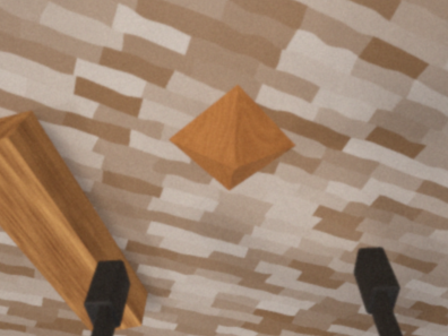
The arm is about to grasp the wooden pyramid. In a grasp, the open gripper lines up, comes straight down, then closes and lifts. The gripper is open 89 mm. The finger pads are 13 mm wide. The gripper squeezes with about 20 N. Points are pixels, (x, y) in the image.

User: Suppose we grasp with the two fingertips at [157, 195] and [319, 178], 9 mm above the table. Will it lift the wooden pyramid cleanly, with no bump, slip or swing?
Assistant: No
